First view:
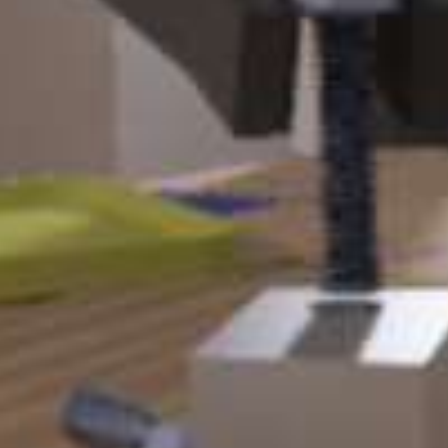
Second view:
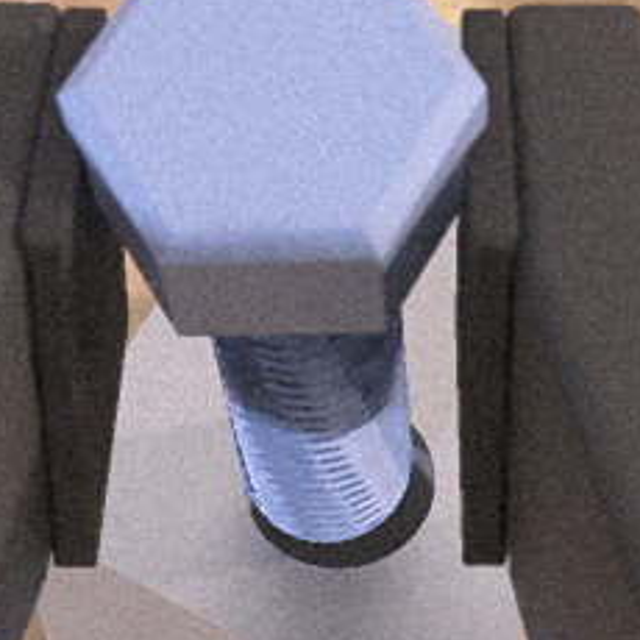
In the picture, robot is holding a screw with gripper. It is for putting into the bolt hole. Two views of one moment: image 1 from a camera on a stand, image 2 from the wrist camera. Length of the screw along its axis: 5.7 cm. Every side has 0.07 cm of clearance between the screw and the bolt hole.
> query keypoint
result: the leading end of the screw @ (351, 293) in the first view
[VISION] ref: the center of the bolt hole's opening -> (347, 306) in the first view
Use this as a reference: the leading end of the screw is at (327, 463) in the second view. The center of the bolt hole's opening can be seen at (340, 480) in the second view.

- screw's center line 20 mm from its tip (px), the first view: (347, 172)
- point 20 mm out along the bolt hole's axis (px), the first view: (345, 186)
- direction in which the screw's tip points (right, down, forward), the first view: [0.04, 1.00, -0.02]
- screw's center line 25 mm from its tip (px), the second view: (307, 326)
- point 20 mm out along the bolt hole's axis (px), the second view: (331, 340)
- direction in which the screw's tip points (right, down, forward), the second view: [0.00, 0.43, 0.90]
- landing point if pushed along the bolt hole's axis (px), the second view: (328, 477)
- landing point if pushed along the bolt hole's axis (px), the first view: (352, 306)
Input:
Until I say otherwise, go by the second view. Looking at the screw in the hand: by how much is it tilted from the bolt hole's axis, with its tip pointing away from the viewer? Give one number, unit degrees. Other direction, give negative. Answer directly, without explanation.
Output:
+7
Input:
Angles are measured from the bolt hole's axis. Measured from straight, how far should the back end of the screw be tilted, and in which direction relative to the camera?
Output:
7°, away from the camera
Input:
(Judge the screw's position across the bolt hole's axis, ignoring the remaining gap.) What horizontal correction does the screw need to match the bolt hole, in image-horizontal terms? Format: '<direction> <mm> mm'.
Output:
right 1 mm
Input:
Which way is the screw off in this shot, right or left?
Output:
It's off to the left.
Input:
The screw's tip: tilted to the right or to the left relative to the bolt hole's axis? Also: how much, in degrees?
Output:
1° right
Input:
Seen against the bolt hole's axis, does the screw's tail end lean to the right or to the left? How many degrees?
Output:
1° left
